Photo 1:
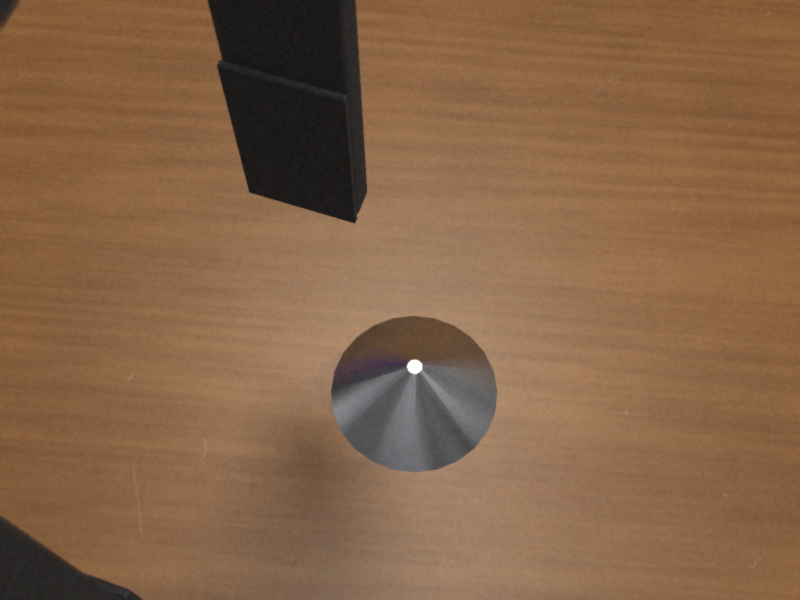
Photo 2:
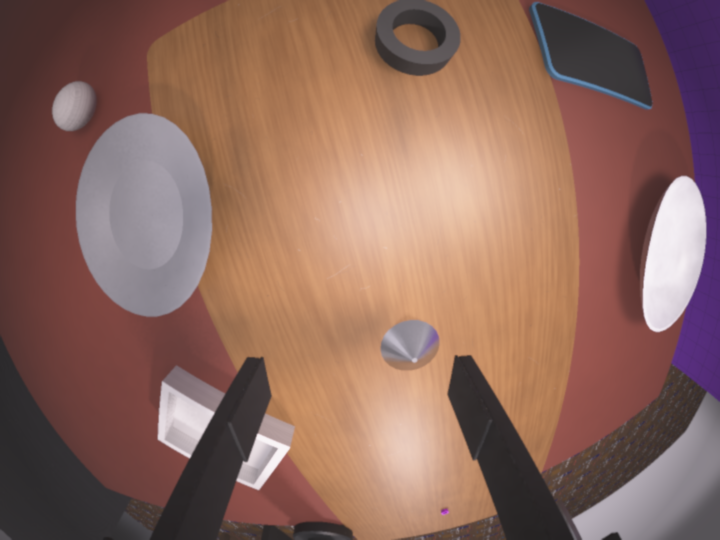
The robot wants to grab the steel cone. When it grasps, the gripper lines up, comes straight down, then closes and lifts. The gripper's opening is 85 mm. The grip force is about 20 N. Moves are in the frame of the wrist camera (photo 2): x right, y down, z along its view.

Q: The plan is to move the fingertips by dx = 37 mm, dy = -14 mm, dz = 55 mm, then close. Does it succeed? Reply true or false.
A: false
